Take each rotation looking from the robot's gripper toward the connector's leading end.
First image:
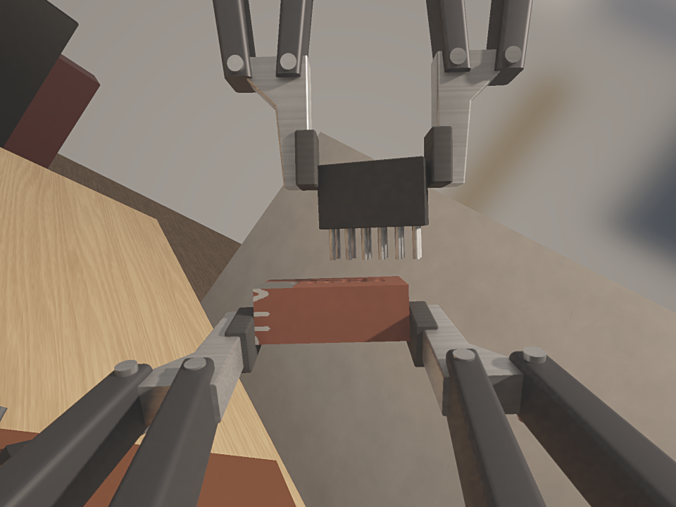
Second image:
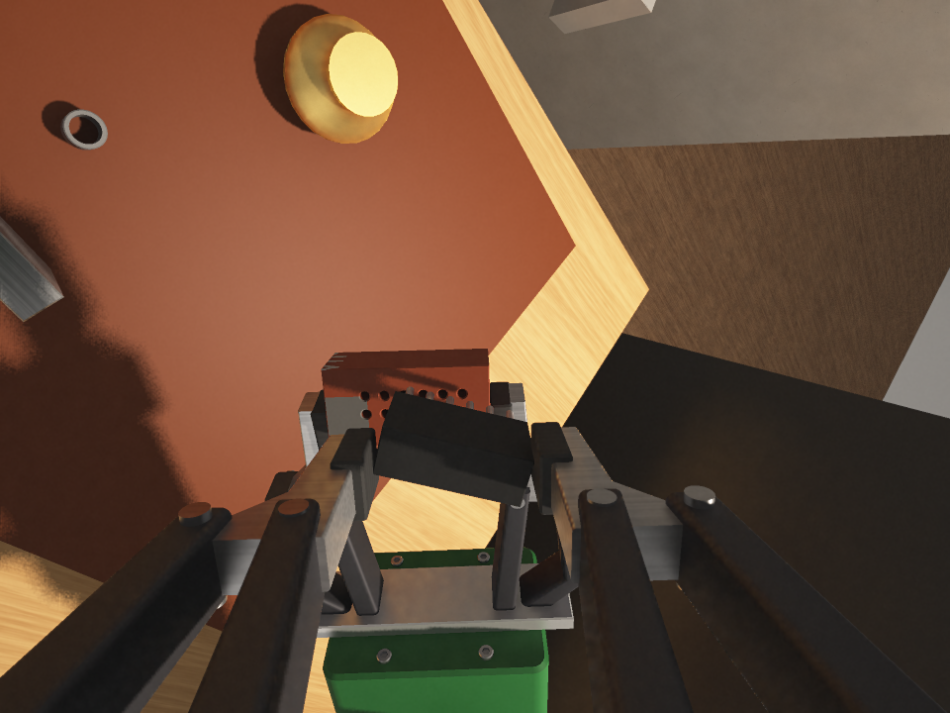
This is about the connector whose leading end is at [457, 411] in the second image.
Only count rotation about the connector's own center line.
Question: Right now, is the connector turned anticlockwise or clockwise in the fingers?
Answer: Clockwise

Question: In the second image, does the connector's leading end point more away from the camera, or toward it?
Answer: Away

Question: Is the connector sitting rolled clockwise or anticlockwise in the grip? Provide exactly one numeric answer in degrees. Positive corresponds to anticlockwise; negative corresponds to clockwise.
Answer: -16
